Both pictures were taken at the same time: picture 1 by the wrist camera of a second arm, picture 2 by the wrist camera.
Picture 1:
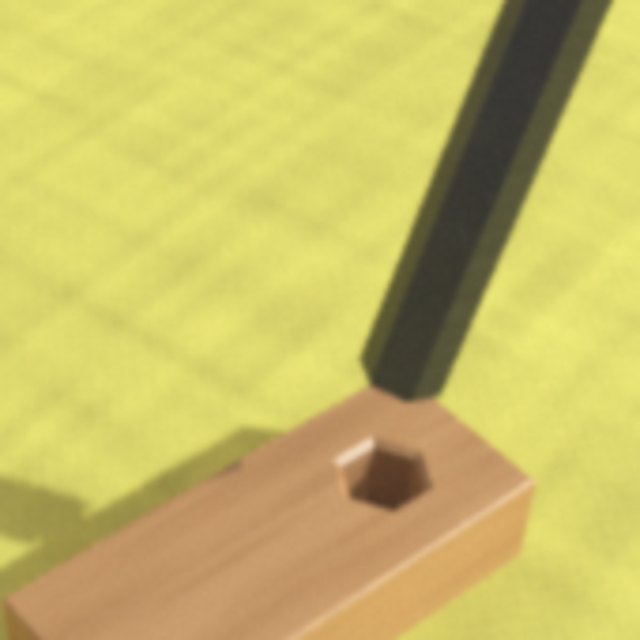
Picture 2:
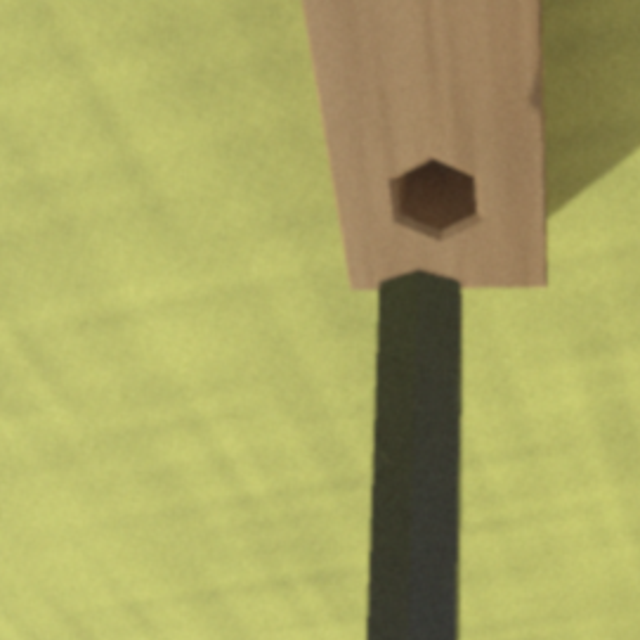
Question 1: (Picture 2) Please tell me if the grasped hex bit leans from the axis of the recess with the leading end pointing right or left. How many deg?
Left, 3°
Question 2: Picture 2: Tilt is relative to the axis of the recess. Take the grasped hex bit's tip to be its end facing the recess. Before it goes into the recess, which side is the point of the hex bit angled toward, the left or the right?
It's angled toward the left.
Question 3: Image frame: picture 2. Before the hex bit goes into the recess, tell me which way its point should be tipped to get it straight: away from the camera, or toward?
Away
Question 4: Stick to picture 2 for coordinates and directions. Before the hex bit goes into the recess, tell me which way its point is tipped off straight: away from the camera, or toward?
Toward
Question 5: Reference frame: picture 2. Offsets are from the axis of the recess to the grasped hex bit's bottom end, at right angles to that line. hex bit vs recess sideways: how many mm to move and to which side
0.8 mm, right
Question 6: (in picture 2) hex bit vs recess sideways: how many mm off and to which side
0.8 mm, left
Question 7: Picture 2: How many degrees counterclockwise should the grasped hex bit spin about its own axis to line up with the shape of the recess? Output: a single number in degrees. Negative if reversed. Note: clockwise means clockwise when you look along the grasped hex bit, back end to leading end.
1
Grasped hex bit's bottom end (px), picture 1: [397, 382]
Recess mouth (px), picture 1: [383, 474]
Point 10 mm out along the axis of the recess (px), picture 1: [390, 409]
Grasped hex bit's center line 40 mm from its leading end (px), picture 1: [545, 30]
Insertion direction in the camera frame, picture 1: [-0.09, 0.62, 0.78]
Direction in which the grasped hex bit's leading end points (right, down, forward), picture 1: [-0.34, 0.76, 0.55]
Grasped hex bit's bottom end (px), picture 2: [421, 288]
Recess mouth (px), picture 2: [436, 199]
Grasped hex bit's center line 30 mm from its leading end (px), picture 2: [415, 577]
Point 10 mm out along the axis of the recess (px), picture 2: [431, 259]
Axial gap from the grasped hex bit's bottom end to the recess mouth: 14.6 mm
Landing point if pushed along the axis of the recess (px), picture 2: [429, 199]
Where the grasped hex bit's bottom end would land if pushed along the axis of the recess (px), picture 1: [387, 478]
